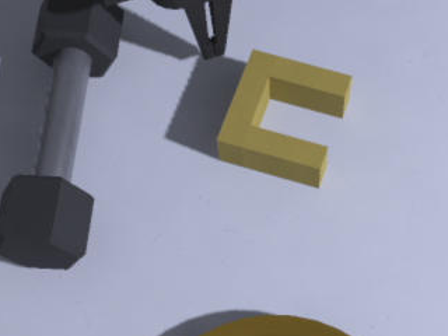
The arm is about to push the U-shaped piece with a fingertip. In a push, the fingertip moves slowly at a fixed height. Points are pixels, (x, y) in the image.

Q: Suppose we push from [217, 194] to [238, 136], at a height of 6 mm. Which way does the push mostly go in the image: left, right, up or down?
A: up

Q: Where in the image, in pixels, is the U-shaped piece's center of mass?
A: [277, 116]

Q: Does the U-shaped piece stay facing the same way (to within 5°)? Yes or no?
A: No
